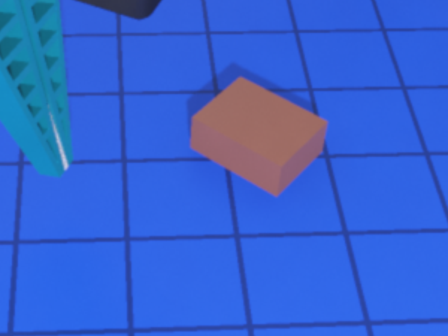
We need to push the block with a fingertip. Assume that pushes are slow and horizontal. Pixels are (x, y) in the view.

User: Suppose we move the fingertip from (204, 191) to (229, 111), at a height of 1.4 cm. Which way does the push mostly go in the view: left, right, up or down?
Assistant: up

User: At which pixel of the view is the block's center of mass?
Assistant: (258, 134)

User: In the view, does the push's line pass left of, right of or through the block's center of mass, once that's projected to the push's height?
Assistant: Left of it

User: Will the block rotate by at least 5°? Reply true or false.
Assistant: true
